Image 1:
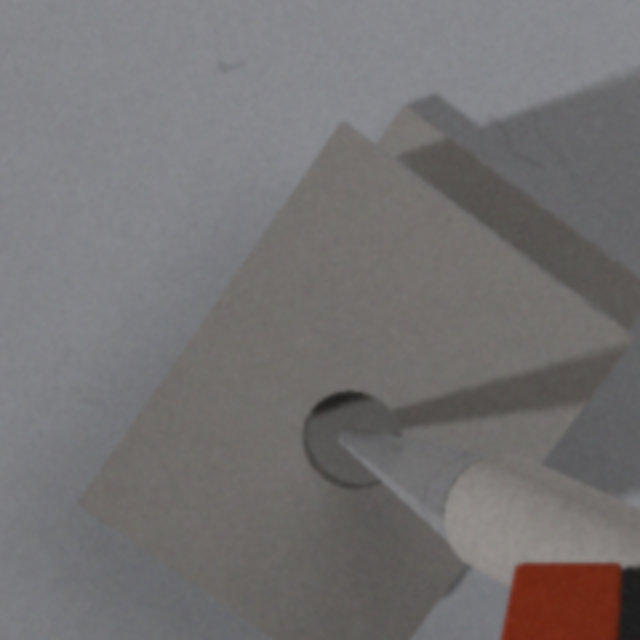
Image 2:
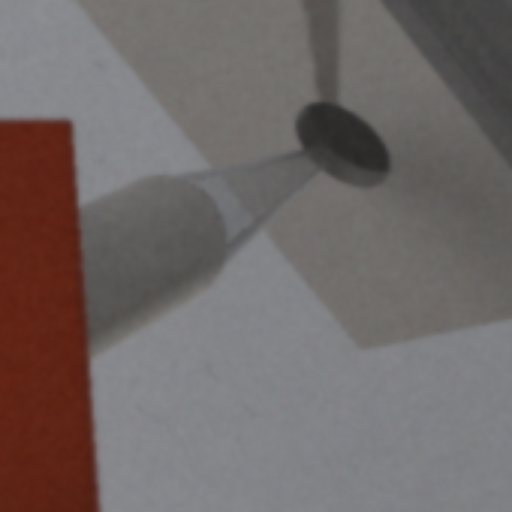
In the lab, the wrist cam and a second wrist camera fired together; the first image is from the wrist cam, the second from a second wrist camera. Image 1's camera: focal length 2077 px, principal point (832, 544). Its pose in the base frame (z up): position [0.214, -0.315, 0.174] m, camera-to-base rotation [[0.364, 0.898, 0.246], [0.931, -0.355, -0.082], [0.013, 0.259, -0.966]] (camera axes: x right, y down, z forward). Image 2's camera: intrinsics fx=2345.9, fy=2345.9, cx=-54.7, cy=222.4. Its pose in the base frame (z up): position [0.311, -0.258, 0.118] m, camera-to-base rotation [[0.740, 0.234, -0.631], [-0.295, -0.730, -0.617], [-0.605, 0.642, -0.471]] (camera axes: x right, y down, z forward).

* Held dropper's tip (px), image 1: (347, 436)
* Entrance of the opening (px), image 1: (352, 440)
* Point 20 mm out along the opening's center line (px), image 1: (286, 507)
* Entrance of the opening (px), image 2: (342, 145)
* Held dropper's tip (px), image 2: (321, 156)
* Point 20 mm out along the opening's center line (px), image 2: (173, 346)
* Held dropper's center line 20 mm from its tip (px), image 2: (200, 220)
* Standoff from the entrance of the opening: 2 mm
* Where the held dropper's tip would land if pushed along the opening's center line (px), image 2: (334, 140)
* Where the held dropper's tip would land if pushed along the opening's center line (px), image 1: (352, 432)
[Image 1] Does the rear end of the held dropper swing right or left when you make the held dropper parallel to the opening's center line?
Left
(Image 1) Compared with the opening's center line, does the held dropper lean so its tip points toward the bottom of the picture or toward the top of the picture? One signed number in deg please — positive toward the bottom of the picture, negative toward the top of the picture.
-1
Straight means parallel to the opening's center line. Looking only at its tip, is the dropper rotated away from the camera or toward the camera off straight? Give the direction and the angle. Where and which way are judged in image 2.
Away from the camera, 33°
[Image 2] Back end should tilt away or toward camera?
away
